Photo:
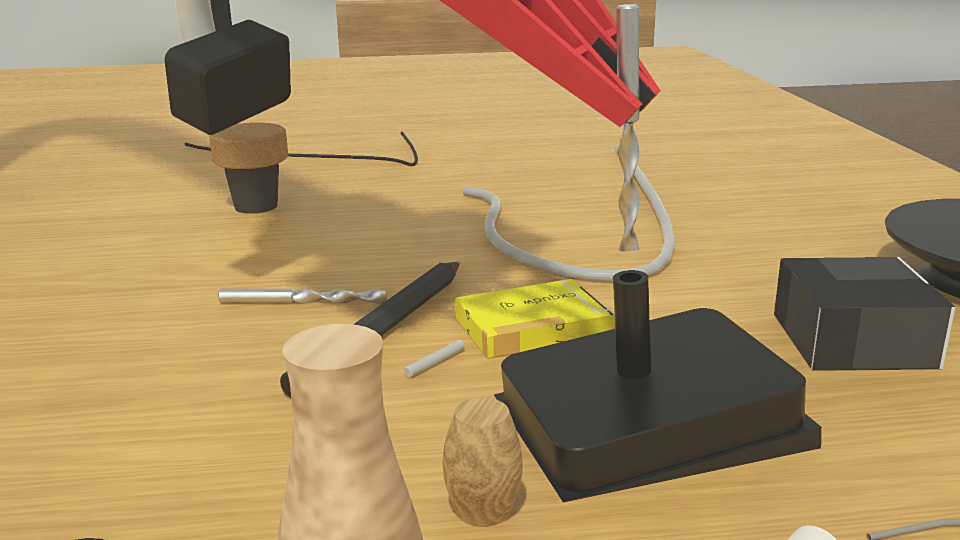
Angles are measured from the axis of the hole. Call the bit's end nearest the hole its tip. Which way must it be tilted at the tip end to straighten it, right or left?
right
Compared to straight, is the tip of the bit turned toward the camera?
Yes
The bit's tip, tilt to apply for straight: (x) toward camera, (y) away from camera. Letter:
y
